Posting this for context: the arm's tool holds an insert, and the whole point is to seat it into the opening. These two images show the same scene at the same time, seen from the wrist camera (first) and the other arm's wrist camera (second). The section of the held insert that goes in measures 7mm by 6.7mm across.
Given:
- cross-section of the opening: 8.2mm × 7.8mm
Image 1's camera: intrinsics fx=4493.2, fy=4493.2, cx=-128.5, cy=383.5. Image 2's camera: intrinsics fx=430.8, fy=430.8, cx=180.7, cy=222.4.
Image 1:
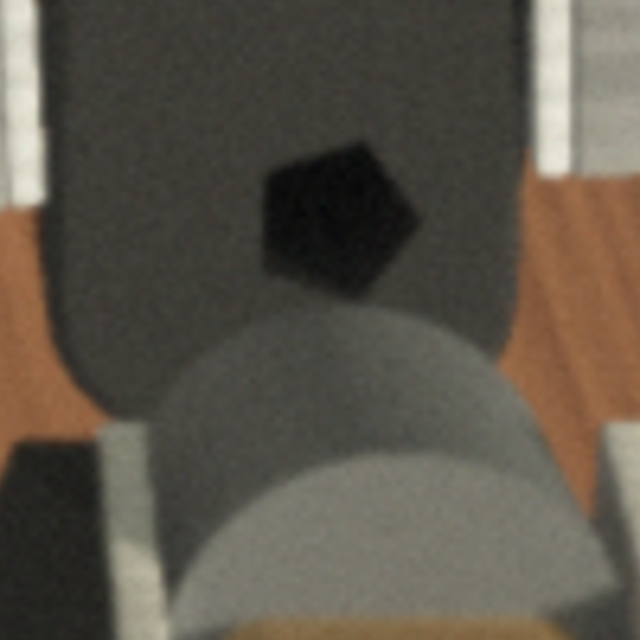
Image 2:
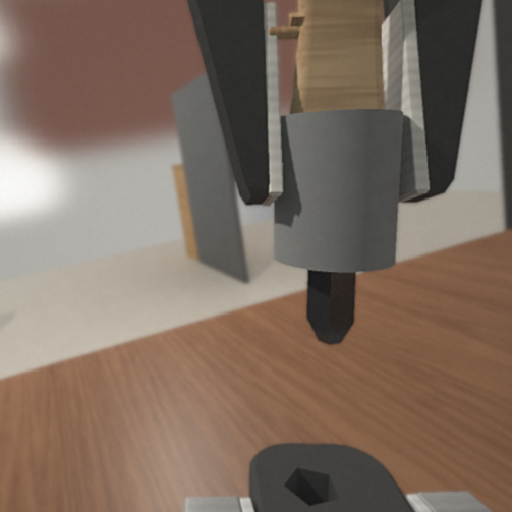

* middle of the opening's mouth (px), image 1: (334, 221)
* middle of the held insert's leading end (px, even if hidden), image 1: (310, 416)
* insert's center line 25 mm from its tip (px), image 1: (370, 592)
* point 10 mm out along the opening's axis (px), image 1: (354, 273)
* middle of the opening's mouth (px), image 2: (311, 485)
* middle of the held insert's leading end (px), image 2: (329, 340)
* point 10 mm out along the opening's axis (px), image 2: (313, 426)
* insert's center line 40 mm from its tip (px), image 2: (337, 77)
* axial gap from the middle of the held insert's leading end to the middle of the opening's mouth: 22.5 mm
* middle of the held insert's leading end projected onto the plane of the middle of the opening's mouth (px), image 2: (325, 471)
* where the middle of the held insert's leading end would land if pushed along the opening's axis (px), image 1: (270, 287)
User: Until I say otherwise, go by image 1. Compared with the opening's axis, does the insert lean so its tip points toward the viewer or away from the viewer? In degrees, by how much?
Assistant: 0°
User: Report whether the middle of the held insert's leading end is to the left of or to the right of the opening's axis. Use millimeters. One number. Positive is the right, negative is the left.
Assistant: -4.0
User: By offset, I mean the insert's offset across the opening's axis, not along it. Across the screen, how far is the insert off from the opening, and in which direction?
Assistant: 4.0 mm to the left
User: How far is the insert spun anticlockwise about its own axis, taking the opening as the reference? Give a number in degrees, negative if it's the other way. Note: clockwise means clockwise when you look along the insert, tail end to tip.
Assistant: 0
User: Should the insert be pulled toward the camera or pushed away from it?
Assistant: pulled
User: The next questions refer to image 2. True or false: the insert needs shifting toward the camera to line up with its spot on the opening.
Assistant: True
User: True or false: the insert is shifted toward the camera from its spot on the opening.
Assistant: False
